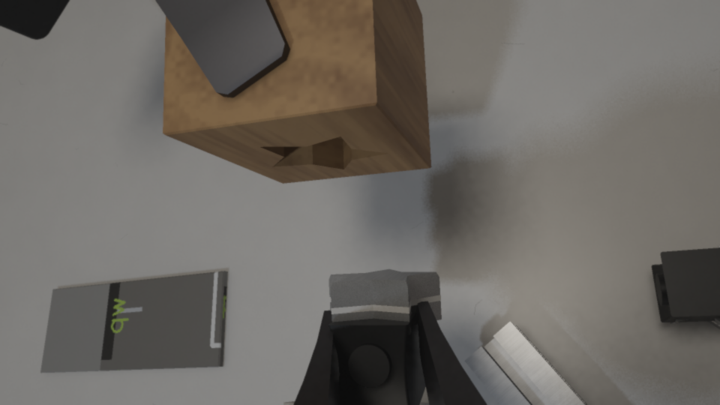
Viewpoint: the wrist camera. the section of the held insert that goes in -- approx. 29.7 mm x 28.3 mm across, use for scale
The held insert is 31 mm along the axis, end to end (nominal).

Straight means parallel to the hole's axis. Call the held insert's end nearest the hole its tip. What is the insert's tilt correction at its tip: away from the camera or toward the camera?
The tip needs 8° away from the camera.
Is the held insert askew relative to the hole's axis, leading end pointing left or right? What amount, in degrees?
1° left
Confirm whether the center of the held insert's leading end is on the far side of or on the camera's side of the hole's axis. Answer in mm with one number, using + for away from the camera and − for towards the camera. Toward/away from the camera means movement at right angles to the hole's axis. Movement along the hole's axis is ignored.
0.5
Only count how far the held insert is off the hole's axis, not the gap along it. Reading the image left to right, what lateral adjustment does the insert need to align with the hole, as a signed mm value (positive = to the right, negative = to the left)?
-13.8 mm
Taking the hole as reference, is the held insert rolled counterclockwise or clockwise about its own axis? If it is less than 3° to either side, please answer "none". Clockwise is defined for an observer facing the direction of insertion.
Clockwise
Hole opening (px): (321,155)
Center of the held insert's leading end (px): (378,275)
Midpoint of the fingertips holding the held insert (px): (378,332)
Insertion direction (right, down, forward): [-0.04, -0.99, 0.17]
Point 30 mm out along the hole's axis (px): (324,270)
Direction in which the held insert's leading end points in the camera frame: [-0.05, -1.00, 0.03]
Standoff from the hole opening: 31.7 mm
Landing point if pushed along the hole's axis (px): (373,154)
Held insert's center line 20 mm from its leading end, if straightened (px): (382,356)
